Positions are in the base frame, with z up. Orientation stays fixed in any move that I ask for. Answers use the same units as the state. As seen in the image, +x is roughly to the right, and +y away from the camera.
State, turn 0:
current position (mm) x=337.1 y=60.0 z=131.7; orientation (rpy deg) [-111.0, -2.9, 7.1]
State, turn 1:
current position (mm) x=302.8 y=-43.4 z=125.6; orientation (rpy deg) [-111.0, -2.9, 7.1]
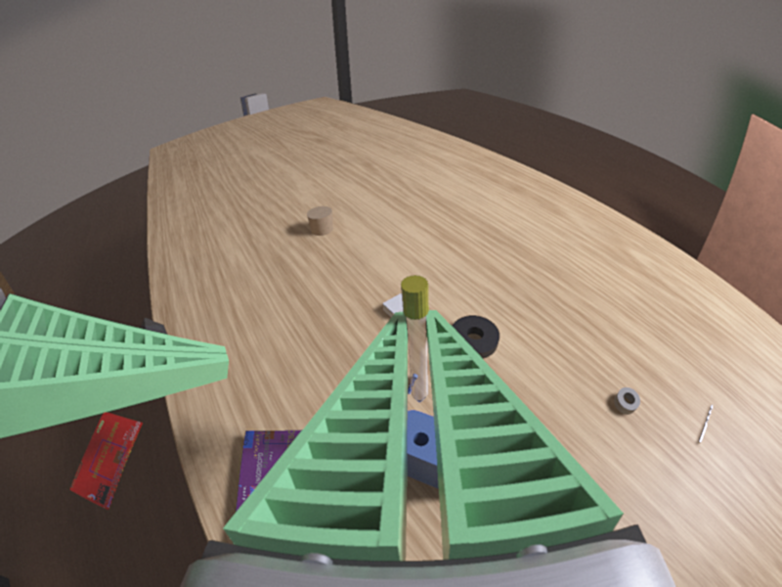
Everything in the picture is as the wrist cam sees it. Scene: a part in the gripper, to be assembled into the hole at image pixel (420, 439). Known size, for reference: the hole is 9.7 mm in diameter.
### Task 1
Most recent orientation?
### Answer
[-111.0, -2.9, 7.1]
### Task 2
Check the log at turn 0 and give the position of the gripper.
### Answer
x=337.1 y=60.0 z=131.7
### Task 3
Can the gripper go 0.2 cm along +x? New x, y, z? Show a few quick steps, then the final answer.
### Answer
Now at x=302.8 y=-43.4 z=125.6
Move by x=2.0 y=0.0 z=0.0
x: 302.8 + 2.0 = 304.8
y: -43.4 + 0.0 = -43.4
z: 125.6 + 0.0 = 125.6
So: x=304.8 y=-43.4 z=125.6
